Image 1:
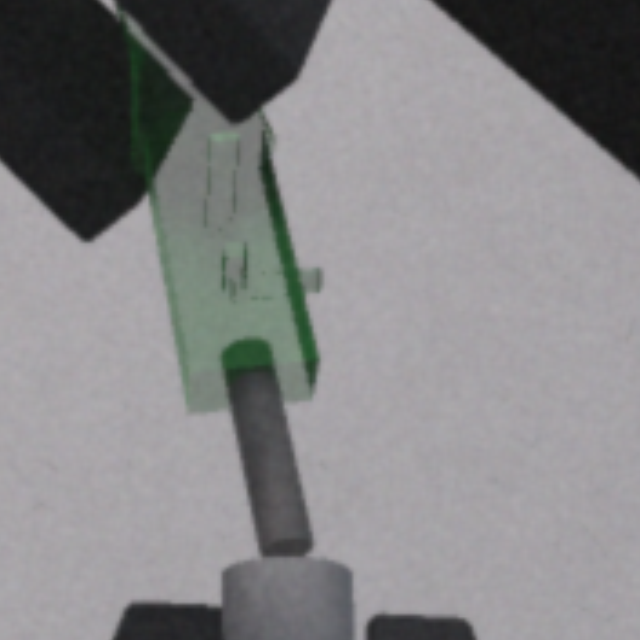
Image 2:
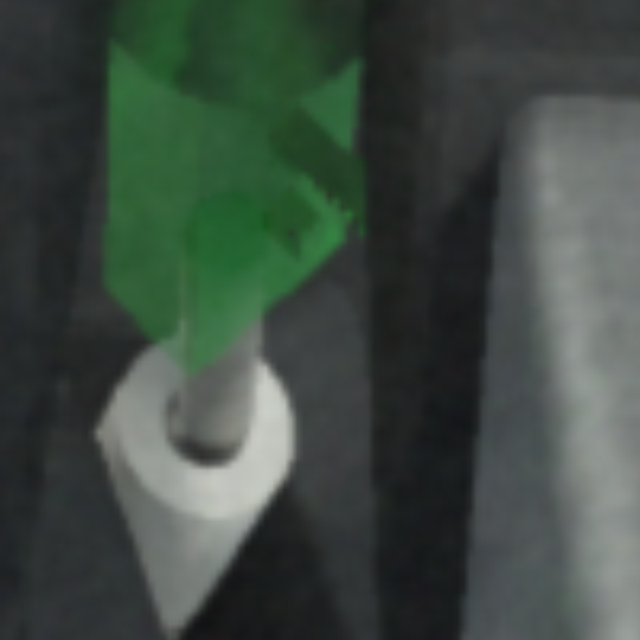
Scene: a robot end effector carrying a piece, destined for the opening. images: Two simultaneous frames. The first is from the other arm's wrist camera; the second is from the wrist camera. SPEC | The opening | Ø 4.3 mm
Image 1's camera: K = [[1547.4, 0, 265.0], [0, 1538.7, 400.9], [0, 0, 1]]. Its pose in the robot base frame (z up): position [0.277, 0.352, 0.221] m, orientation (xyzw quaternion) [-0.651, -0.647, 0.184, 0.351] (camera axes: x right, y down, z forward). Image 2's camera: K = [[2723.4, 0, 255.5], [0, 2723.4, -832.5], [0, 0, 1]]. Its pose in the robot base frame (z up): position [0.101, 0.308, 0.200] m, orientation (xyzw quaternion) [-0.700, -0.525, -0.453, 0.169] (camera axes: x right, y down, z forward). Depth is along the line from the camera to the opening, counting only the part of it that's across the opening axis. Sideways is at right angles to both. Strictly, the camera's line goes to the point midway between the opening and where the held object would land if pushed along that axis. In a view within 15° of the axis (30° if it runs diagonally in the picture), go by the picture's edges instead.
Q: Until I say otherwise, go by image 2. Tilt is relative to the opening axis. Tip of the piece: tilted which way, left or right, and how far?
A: 12° to the right
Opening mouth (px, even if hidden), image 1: (286, 575)
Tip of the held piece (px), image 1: (287, 550)
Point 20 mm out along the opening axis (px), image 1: (283, 305)
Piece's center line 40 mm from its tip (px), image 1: (194, 111)
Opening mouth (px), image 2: (205, 423)
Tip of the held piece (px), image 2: (216, 408)
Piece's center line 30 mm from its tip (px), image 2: (237, 54)
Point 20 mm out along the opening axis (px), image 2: (326, 220)
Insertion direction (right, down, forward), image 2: [-0.27, 0.73, 0.63]
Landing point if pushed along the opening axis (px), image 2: (207, 424)
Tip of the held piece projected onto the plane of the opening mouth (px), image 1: (287, 574)
